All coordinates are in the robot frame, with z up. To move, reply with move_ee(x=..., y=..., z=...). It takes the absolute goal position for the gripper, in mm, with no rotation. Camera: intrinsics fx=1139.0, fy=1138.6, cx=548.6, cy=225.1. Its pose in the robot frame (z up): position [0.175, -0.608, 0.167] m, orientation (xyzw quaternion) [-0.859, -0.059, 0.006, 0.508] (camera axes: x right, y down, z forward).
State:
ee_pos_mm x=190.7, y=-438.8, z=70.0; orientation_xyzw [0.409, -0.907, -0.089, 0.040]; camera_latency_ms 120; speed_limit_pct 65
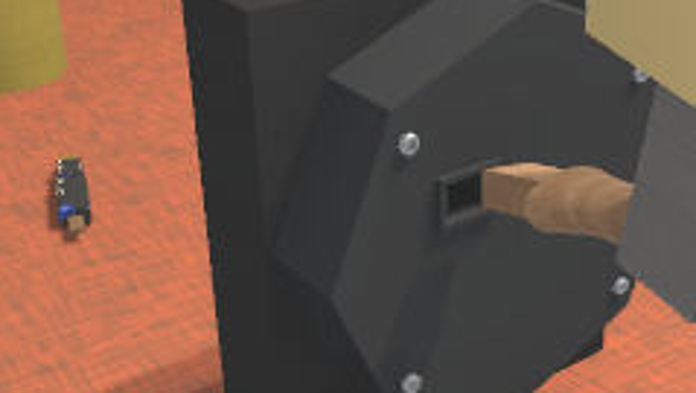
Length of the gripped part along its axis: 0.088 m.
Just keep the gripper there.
move_ee(x=190.7, y=-438.8, z=70.0)
